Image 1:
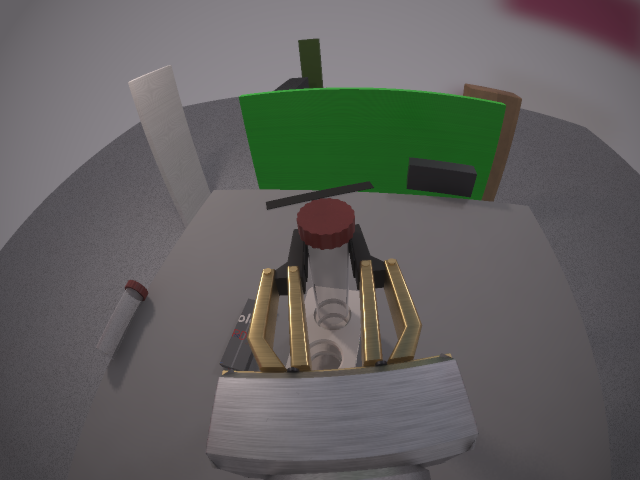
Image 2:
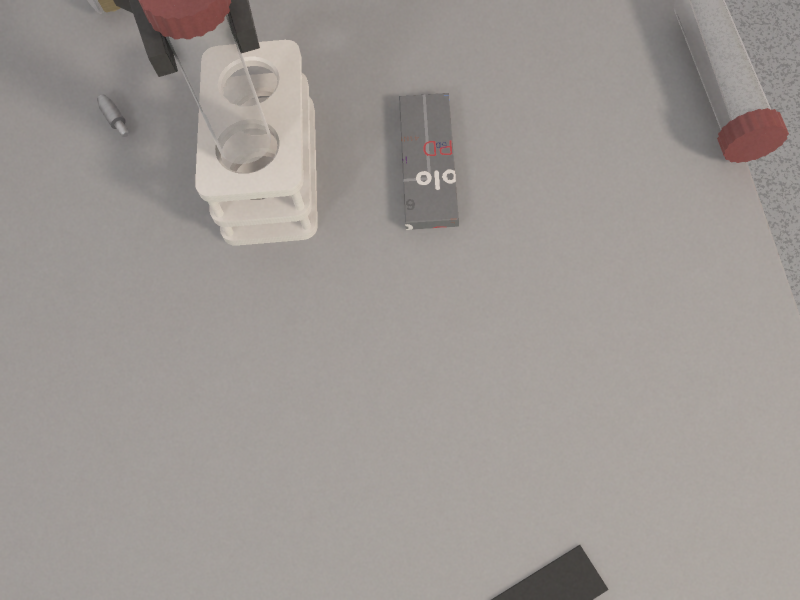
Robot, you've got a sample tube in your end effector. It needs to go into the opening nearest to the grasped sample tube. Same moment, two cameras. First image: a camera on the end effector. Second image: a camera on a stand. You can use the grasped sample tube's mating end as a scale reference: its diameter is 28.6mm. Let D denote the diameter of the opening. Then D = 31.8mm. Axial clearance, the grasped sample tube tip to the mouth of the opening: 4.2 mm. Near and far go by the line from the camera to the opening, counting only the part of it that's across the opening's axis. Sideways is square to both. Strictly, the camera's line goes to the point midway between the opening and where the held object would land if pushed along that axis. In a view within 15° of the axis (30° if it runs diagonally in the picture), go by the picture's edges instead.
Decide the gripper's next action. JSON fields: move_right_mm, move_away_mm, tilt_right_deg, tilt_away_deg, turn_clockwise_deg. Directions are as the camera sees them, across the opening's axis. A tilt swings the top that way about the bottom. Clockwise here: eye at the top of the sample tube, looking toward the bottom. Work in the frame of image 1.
{"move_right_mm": -0.4, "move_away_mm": -0.5, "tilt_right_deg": 0, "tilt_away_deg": 0, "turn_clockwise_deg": 0}
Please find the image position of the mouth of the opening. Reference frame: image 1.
(332, 314)
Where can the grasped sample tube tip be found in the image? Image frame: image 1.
(332, 311)
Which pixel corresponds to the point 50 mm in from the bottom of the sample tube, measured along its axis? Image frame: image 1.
(330, 277)
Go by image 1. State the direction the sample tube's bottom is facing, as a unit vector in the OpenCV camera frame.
[0.07, 0.72, 0.69]
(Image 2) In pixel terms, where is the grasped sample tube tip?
(245, 142)
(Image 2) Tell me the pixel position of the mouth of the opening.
(247, 146)
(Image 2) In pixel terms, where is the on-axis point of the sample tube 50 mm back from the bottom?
(220, 82)
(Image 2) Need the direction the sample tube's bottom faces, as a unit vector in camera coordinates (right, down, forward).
[0.06, 0.41, 0.91]
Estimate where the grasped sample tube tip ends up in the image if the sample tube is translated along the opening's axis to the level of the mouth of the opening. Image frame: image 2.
(246, 146)
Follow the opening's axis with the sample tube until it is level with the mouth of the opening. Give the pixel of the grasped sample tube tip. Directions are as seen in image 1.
(332, 313)
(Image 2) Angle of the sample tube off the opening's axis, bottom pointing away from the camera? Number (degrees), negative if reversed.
0.1
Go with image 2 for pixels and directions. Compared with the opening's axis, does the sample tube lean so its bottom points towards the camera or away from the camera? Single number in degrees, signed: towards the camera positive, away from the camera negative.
-0.1
